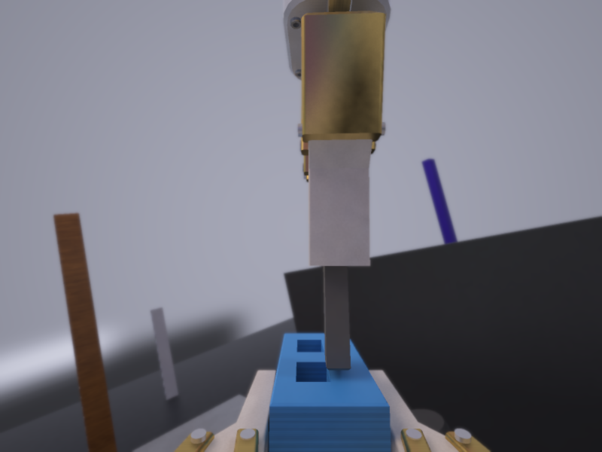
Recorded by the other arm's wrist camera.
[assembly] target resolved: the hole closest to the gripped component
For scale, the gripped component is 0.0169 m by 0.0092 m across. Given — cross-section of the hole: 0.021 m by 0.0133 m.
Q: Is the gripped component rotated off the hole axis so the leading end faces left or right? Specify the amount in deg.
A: 1 deg right
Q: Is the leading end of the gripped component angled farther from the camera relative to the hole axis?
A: No
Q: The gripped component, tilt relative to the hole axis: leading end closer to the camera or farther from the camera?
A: Closer
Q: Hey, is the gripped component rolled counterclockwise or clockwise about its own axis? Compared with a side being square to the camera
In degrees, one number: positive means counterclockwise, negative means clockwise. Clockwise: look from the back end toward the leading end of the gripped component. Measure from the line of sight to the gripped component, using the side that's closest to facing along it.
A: 4
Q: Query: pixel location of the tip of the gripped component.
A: (337,365)
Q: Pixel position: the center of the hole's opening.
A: (312,371)
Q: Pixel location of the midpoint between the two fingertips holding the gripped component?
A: (335,264)
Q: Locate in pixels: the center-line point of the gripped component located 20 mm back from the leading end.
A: (335,314)
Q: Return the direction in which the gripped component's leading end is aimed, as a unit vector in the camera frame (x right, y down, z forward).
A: [0.00, 0.98, -0.21]
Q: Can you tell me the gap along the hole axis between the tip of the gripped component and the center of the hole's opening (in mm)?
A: 2.6
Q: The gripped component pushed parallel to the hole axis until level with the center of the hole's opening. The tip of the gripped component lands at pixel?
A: (337,371)
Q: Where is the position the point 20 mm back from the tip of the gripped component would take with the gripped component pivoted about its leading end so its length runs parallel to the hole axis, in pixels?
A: (336,314)
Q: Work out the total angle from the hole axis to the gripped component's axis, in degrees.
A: 7
